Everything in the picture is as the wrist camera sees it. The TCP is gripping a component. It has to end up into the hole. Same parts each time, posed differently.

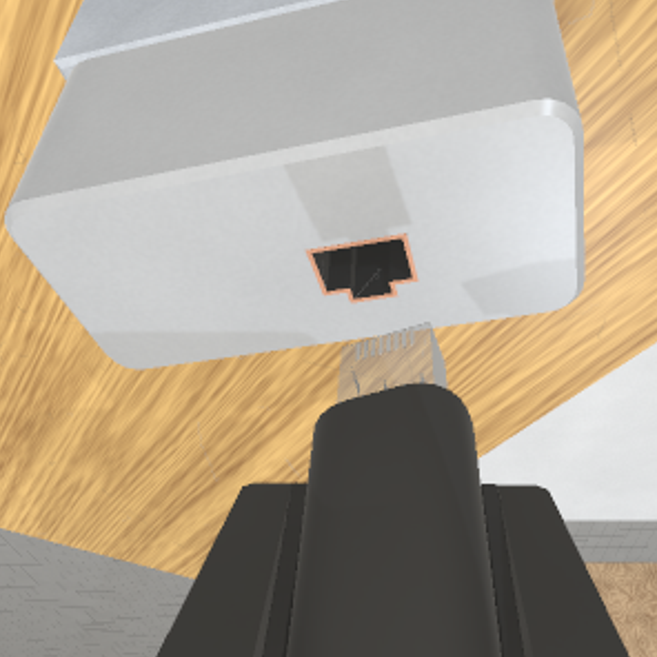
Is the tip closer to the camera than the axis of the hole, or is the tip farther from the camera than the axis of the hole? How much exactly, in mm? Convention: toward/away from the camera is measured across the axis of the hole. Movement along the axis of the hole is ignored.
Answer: 2.9 mm farther
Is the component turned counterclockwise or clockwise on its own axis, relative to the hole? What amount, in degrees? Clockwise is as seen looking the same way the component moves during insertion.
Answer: 7° counterclockwise
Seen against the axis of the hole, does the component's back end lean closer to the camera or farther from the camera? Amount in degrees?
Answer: 13° closer
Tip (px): (393, 353)

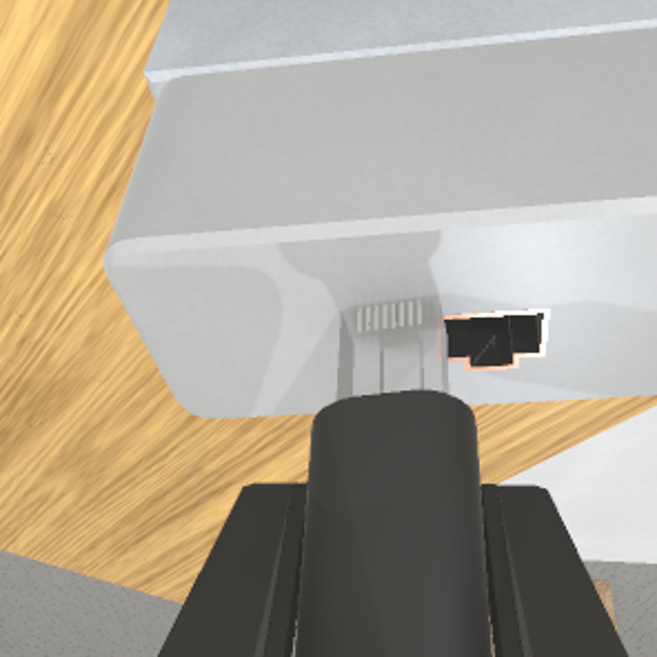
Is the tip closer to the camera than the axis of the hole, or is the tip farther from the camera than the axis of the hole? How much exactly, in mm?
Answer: 4.2 mm closer
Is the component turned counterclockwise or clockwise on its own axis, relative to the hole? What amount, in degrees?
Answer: 5° counterclockwise
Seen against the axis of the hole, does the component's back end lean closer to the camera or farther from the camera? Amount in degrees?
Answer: 3° farther
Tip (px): (394, 320)

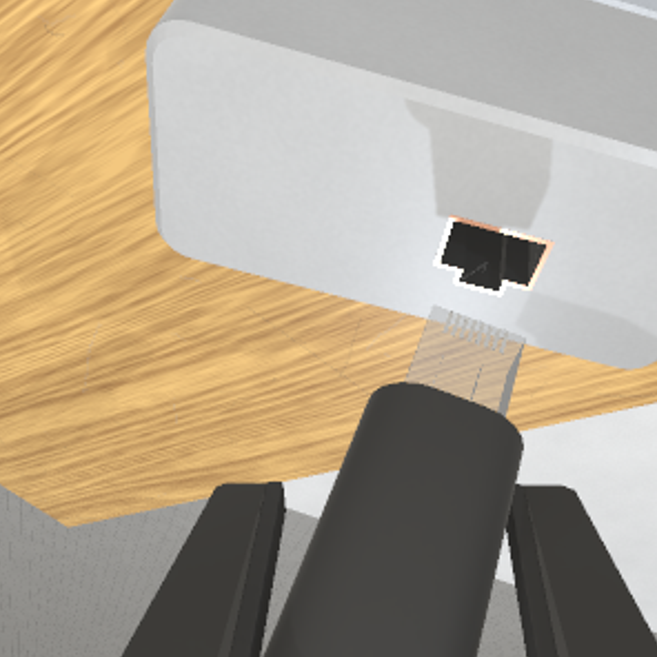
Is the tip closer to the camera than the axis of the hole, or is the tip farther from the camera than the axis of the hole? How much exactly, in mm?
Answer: 3.2 mm farther
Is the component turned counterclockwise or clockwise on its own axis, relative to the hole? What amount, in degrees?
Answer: 0°
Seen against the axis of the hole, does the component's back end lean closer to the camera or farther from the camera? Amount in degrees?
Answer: 2° closer
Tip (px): (472, 338)

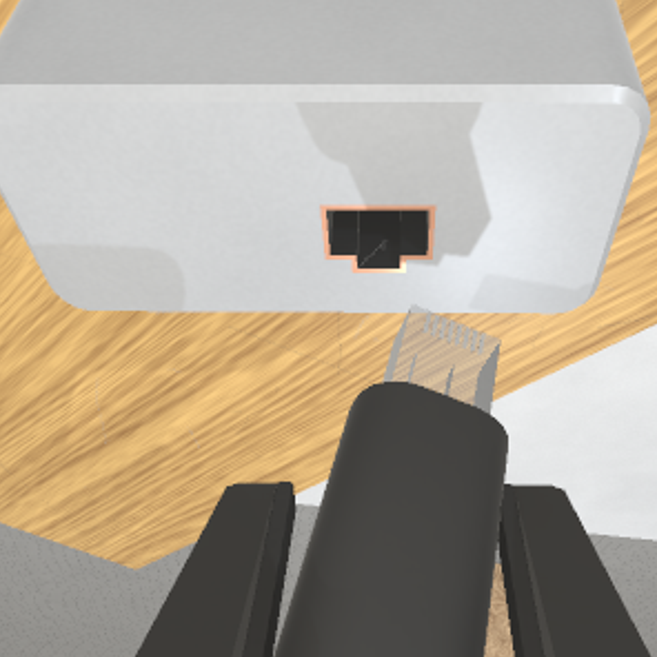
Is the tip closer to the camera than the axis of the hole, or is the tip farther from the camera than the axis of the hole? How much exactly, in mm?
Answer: 8.8 mm farther
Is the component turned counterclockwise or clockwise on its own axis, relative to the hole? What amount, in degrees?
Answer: 19° clockwise
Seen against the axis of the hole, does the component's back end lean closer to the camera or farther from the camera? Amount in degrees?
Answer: 7° closer
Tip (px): (446, 338)

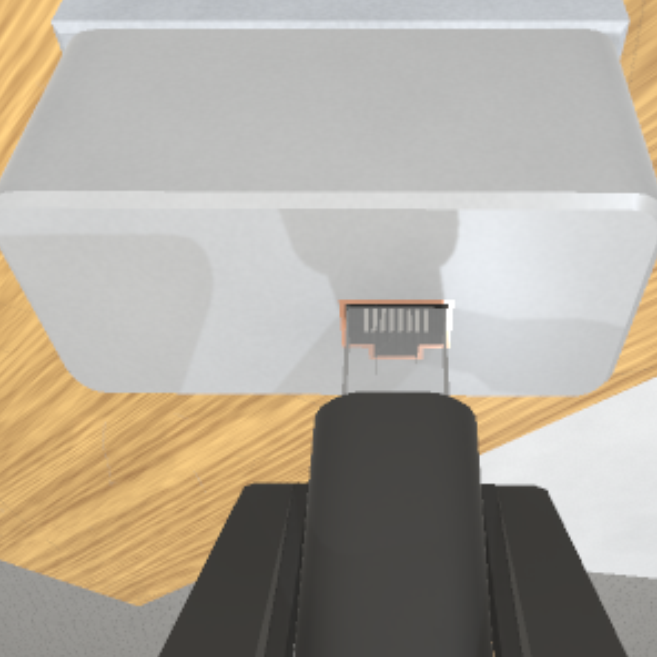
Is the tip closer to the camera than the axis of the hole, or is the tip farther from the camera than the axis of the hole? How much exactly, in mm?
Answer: 0.0 mm
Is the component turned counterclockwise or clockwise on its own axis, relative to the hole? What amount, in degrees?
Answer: 0°
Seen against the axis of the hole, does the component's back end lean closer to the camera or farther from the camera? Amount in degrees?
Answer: 0°
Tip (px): (396, 325)

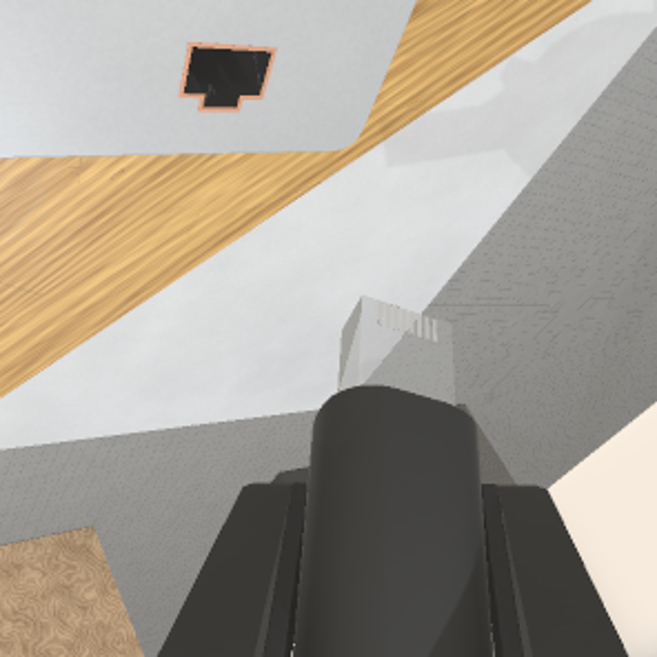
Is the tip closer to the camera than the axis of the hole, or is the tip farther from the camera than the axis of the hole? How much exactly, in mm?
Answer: 1.2 mm farther
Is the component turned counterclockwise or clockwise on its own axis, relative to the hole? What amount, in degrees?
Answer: 2° clockwise
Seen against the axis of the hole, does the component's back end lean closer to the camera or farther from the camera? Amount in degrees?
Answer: 21° closer
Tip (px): (396, 325)

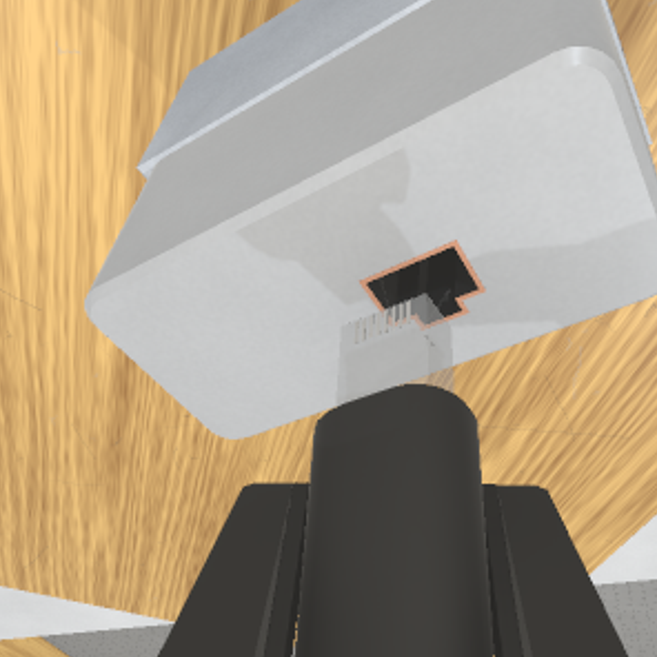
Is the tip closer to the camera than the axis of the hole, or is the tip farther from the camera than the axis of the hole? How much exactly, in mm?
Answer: 1.9 mm farther
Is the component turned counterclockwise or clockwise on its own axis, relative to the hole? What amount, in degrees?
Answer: 1° clockwise
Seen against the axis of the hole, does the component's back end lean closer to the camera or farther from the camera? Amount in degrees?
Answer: 5° farther
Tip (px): (396, 325)

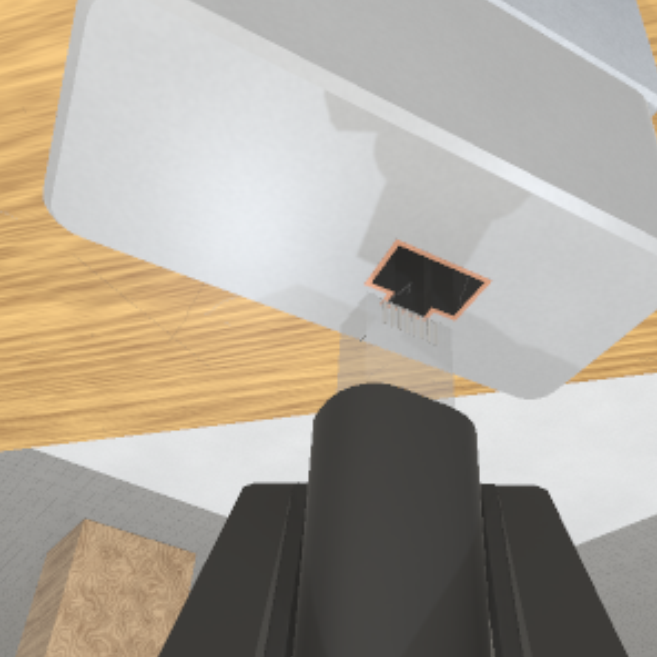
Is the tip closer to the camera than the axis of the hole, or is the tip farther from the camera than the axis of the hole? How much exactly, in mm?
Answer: 1.4 mm farther
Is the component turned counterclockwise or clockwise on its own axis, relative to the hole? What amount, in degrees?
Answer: 3° clockwise
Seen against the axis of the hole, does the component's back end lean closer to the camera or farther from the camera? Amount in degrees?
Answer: 1° closer
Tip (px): (396, 325)
